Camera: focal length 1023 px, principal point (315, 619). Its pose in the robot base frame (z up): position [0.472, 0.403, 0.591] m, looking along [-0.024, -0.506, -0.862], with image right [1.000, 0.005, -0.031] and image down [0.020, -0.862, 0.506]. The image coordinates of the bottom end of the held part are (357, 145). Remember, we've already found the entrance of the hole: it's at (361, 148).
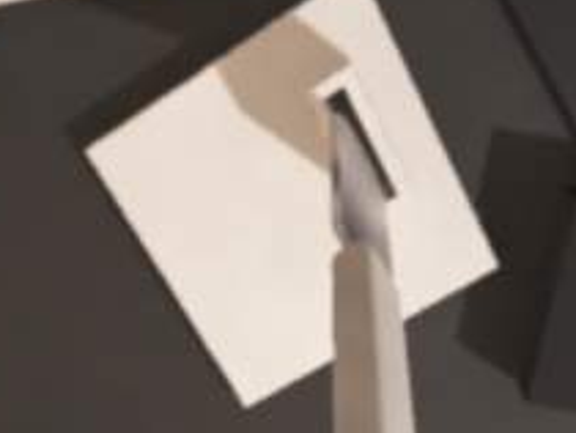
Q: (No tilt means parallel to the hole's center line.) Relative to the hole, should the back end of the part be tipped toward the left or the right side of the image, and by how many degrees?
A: Toward the left side, 2 degrees
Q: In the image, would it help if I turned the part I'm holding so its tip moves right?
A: Yes
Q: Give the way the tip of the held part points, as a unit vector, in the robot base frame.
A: [-0.03, 0.31, -0.95]
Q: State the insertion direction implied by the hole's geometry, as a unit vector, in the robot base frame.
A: [0.00, 0.00, -1.00]
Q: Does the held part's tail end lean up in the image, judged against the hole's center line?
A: No
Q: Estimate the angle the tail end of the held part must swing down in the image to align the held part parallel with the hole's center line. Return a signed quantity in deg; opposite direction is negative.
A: -18
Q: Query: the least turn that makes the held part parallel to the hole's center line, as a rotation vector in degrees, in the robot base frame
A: [-18, -2, 0]
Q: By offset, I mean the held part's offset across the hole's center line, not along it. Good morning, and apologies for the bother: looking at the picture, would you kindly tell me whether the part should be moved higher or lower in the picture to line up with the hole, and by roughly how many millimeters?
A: Lower, by 0.9 mm
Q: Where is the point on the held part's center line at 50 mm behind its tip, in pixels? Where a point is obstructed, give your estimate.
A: (364, 259)
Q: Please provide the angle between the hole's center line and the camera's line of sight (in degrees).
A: 6°
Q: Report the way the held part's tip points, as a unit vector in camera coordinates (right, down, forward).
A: [0.00, -0.75, 0.66]
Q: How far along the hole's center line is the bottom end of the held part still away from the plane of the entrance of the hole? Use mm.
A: Unclear when looking along the axis: probably 0 to 9 mm. A side view would settle it.
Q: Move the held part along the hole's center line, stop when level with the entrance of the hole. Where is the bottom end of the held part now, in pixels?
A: (357, 144)
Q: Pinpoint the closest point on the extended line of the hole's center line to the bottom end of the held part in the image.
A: (361, 149)
